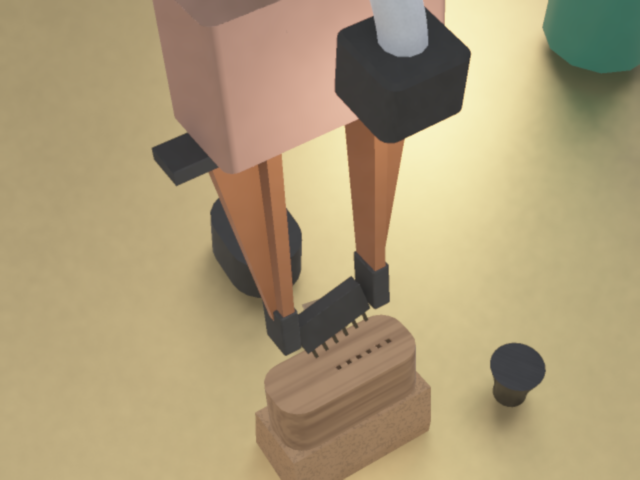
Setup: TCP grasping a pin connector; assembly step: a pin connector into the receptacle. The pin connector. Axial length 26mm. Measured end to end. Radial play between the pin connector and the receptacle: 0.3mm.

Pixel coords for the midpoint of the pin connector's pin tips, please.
(341, 338)

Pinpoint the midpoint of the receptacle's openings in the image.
(363, 353)

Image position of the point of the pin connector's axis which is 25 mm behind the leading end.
(324, 304)

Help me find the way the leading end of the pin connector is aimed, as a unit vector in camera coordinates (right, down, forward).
[0.29, 0.59, 0.75]

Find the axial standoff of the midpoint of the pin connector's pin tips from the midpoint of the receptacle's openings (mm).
20 mm

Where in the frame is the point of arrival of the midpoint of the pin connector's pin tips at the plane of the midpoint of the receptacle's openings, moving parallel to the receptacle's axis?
(343, 369)

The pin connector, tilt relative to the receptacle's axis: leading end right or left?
right

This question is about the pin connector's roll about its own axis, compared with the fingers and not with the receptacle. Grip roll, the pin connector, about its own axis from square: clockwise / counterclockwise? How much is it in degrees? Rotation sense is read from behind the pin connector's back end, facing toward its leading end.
clockwise, 1 degree

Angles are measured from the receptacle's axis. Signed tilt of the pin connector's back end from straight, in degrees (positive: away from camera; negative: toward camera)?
-7°

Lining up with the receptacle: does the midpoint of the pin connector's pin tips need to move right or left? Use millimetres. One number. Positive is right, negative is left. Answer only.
+9

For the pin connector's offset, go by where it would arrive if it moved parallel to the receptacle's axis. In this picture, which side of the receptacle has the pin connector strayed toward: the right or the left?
It has strayed toward the left.

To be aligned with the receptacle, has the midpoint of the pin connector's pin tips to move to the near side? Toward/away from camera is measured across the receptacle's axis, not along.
no

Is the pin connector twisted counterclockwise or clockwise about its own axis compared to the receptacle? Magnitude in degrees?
0 degrees

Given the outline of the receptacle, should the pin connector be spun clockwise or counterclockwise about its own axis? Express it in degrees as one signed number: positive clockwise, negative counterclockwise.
0
